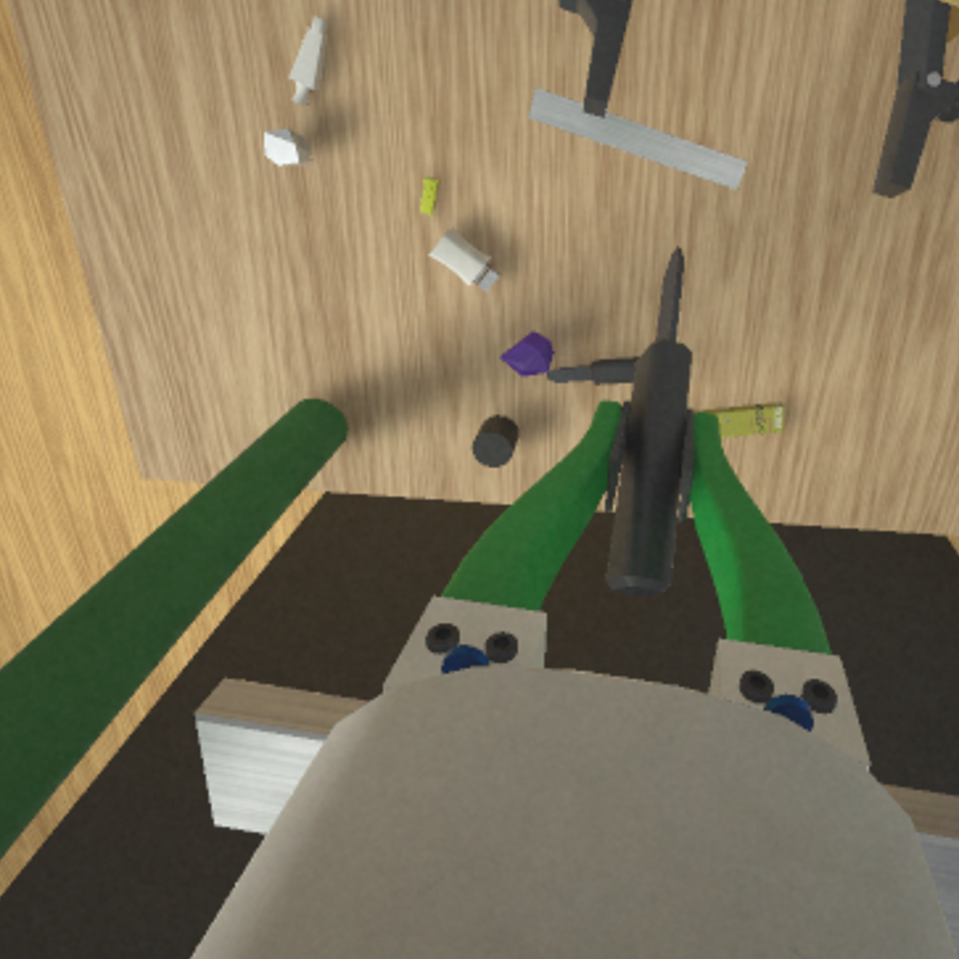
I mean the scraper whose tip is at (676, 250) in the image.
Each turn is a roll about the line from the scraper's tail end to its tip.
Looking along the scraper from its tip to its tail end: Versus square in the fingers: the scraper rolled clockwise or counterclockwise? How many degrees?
19.3 degrees counterclockwise

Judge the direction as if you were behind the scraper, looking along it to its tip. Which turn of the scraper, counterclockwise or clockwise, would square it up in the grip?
counterclockwise

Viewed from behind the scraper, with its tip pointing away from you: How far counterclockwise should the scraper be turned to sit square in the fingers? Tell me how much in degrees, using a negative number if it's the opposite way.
19.3

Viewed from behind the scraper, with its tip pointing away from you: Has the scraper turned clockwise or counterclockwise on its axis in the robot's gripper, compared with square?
clockwise
